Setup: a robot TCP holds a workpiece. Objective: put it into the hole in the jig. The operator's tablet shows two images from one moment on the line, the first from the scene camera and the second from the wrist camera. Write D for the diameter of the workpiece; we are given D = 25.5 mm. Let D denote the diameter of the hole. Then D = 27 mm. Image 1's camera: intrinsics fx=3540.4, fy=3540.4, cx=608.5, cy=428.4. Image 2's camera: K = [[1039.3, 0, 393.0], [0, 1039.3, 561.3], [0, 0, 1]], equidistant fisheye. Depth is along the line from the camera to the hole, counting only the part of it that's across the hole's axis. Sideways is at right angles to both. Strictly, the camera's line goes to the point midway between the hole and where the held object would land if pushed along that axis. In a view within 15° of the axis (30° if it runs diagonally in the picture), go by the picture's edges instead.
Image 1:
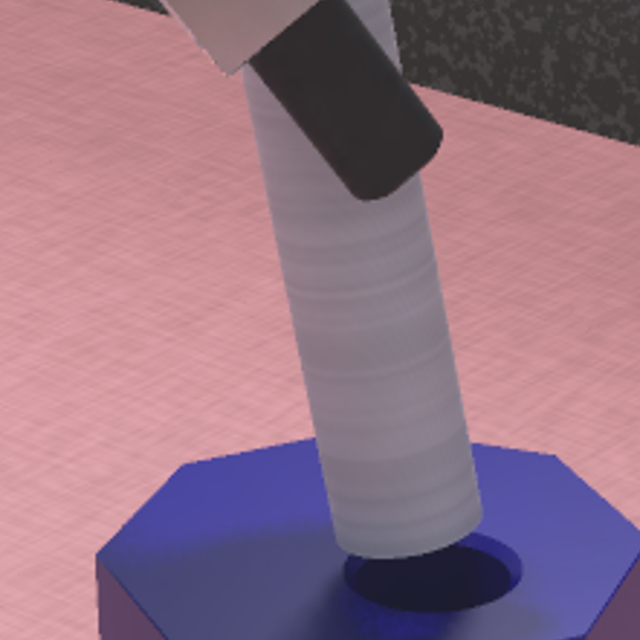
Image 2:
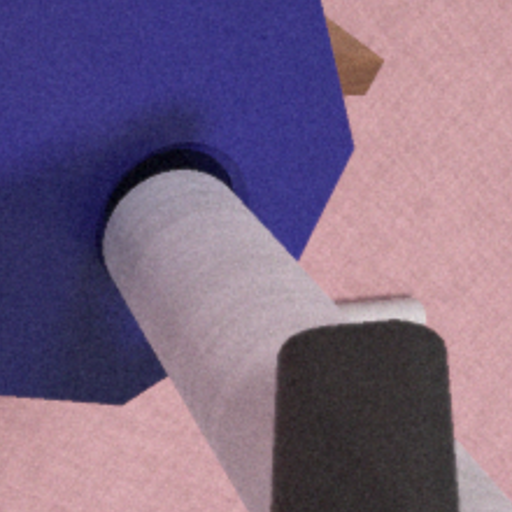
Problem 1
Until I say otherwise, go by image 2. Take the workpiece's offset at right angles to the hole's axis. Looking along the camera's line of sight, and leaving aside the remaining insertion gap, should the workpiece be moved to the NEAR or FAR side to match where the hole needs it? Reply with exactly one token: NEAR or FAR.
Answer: FAR
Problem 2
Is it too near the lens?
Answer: Yes
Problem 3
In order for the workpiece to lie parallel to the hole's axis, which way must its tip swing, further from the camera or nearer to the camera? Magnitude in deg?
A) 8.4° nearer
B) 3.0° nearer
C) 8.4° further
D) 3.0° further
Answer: A
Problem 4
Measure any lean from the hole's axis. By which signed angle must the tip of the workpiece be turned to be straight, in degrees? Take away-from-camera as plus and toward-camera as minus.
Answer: -8.4°
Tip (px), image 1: (409, 524)
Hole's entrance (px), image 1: (433, 569)
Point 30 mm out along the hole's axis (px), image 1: (432, 411)
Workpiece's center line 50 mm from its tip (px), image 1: (357, 254)
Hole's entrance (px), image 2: (174, 221)
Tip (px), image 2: (174, 238)
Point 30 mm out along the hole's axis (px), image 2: (256, 296)
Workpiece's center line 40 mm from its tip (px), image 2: (255, 349)
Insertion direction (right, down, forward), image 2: [-0.58, -0.63, 0.52]
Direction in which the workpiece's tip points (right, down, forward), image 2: [-0.45, -0.63, 0.63]
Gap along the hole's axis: 8.2 mm
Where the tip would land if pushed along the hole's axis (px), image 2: (154, 219)
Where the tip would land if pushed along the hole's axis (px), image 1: (409, 567)
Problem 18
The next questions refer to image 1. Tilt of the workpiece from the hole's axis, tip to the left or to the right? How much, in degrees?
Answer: Right, 9.4°
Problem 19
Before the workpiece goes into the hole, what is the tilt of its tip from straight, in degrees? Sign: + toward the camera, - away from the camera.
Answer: +2.4°
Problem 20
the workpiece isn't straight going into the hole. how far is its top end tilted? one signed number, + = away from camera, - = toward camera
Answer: +2.4°
